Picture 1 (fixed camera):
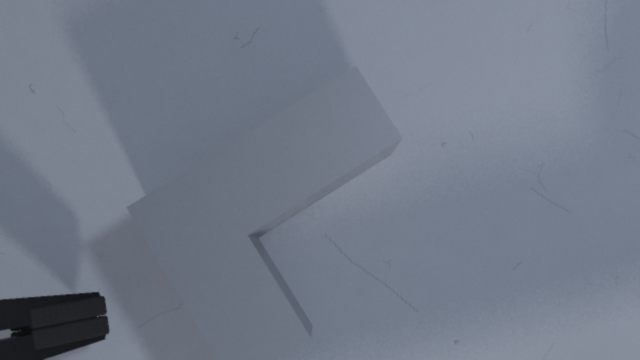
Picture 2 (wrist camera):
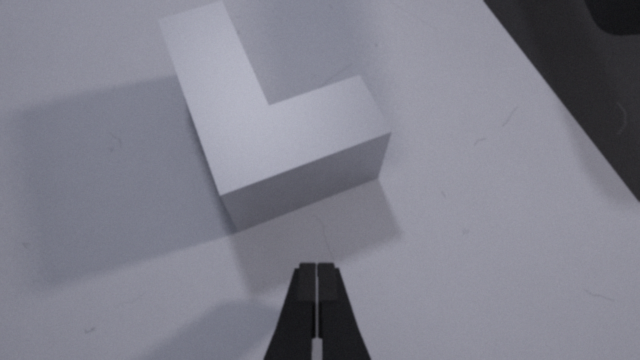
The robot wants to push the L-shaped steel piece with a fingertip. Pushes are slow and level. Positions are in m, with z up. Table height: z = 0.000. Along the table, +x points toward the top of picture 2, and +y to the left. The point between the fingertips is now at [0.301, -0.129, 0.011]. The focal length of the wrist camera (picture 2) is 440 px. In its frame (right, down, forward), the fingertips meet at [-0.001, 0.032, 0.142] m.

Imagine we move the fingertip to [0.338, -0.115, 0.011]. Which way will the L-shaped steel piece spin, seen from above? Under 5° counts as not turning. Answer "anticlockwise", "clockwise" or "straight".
straight

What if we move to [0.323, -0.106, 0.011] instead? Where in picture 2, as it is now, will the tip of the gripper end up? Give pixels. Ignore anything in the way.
[248, 215]
